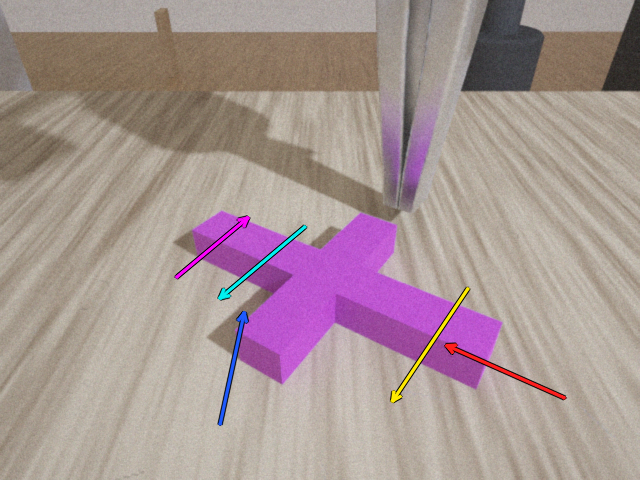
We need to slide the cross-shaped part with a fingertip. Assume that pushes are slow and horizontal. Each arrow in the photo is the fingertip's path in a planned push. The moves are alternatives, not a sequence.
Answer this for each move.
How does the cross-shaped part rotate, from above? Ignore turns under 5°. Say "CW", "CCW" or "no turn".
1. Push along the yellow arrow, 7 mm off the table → CW
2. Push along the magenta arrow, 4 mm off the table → CW
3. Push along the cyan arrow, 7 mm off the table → CCW
